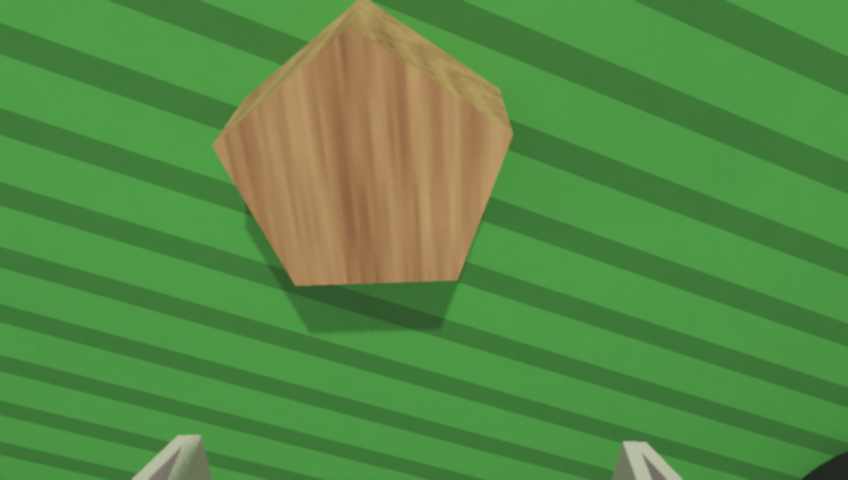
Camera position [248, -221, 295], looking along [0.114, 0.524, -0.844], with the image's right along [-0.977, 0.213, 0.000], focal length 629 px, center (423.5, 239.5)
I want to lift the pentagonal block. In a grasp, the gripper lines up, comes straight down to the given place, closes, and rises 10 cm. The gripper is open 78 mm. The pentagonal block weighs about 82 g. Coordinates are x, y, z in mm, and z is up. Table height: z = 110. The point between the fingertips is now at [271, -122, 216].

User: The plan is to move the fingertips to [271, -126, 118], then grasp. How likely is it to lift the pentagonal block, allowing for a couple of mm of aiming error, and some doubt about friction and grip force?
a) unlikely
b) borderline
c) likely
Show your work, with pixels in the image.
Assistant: Open fingertips: [291, 199] and [535, 204]
Their height above the table: 8 mm
Way in: a finger hits the pentagonal block at [262, 219].
Answer: a
